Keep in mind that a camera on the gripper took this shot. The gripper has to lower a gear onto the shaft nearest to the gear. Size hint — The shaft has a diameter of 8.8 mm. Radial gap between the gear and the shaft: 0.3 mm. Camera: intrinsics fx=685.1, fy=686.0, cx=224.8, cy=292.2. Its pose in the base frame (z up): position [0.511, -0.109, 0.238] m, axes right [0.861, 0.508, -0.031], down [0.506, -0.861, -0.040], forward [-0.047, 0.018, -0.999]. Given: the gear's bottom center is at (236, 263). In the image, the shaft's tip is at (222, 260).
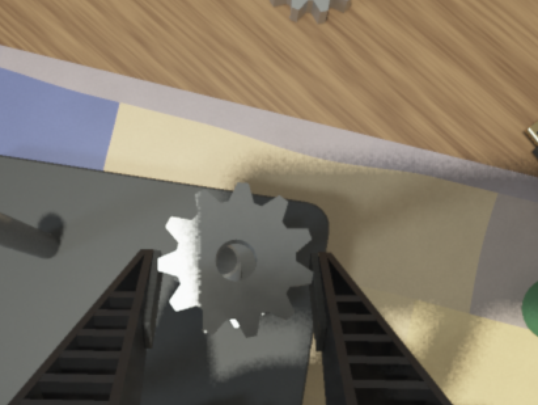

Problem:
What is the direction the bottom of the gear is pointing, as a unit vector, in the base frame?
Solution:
[-0.02, 0.00, -1.00]
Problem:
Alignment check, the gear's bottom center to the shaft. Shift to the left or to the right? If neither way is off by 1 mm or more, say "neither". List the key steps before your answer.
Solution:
Bottom at (236, 263), shaft at (222, 260)
Gap along the axis ≈ 9.4 mm
Pushed straight on, it lands at (236, 266)
Its miss has a component of 13.9 px to the right
Scale that way ≈ 3.98 px/mm
Offset = 13.9 / 3.98 = 3.5 mm
So: left
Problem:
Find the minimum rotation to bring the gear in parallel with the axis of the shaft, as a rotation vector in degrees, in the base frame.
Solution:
[0, -1, 0]
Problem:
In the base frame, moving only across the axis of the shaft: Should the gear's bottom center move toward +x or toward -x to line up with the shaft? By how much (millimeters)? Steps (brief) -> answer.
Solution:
Move to the right ≈ -3.5 mm, along [0.86, 0.51, 0.00]
Move toward the bottom of the picture ≈ -1.6 mm, along [0.51, -0.86, 0.00]
x: -3.5 × 0.86 + -1.6 × 0.51 = -3.8 mm
So: -x, 3.8 mm
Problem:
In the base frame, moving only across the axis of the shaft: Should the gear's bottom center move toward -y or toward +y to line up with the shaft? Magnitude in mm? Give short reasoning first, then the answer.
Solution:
Move to the right ≈ -3.5 mm, along [0.86, 0.51, 0.00]
Move toward the bottom of the picture ≈ -1.6 mm, along [0.51, -0.86, 0.00]
y: -3.5 × 0.51 + -1.6 × -0.86 = -0.4 mm
So: -y, 0.4 mm
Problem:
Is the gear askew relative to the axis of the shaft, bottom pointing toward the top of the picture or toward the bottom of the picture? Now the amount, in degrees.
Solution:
up, 1°
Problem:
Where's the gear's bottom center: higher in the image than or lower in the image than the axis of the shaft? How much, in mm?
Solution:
lower, 1.6 mm
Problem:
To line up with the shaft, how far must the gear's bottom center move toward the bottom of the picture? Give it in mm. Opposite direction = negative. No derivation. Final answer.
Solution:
-1.6
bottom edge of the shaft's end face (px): (222, 274)
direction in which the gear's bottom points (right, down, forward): [0.01, 0.03, 1.00]
